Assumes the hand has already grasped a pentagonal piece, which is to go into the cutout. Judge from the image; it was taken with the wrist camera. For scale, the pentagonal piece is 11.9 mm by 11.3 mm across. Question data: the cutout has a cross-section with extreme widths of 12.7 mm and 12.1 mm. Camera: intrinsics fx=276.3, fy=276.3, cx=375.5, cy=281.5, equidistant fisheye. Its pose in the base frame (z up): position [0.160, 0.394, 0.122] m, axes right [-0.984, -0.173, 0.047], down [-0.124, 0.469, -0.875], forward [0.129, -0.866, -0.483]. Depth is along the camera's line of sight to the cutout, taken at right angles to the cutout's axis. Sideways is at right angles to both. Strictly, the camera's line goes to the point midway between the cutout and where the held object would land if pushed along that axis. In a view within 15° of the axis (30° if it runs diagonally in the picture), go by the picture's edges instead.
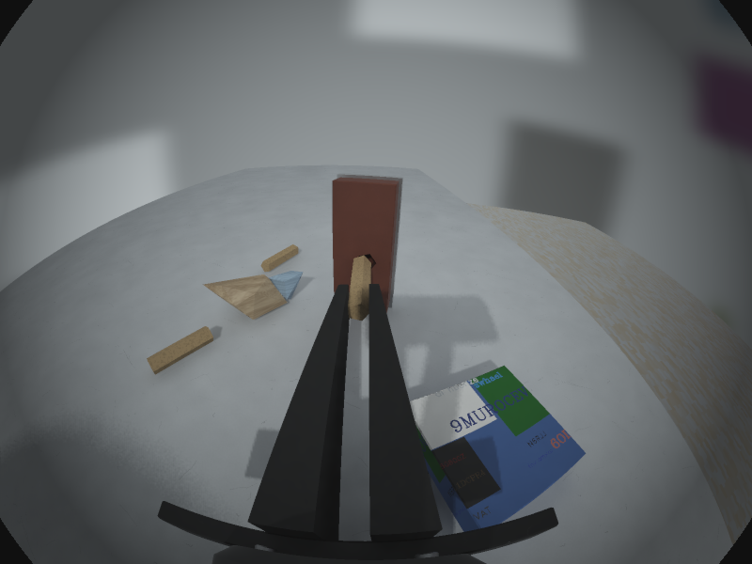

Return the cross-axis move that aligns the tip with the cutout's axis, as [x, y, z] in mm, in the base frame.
[-3.0, 0.0, 0.4]
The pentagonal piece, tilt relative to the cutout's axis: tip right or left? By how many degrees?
12 deg left
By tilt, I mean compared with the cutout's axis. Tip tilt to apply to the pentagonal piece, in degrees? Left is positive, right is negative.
-12°
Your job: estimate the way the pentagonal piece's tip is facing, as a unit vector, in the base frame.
[0.18, -0.98, 0.10]
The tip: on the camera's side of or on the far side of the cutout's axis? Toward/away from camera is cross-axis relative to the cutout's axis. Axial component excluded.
Far side
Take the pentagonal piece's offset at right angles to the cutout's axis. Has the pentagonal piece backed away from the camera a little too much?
Yes
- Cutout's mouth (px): [366, 262]
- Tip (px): [361, 263]
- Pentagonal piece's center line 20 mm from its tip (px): [360, 280]
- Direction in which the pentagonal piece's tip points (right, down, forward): [0.00, -0.57, 0.82]
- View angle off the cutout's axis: 27 deg
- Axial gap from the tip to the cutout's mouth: 1.2 mm
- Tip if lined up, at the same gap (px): [366, 263]
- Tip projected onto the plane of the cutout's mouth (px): [362, 262]
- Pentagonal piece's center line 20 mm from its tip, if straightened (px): [354, 276]
